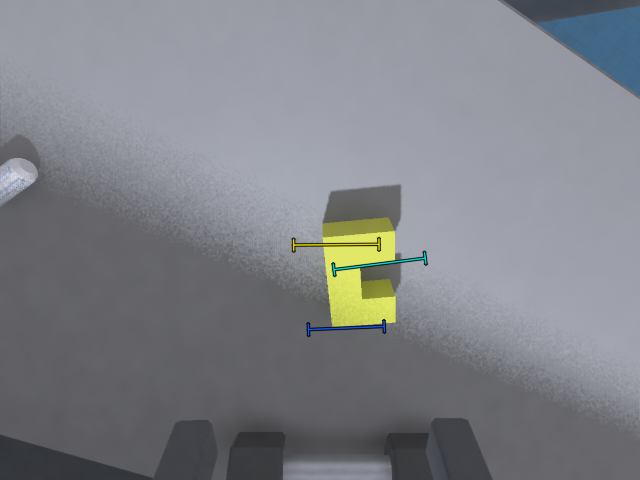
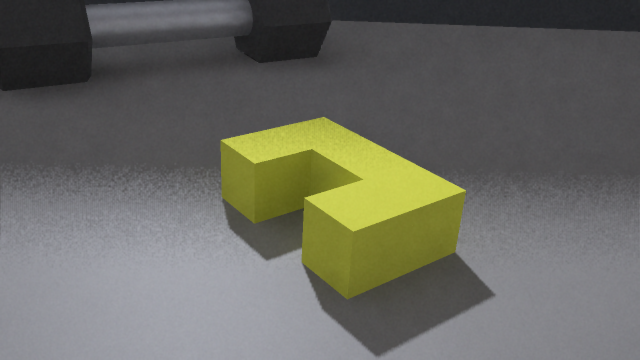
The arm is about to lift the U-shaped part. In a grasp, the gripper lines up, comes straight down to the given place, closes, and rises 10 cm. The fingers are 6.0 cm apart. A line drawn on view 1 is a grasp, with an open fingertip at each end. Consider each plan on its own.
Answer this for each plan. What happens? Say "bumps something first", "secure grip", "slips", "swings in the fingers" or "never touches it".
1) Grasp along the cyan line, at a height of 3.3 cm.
never touches it
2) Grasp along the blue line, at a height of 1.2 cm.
never touches it
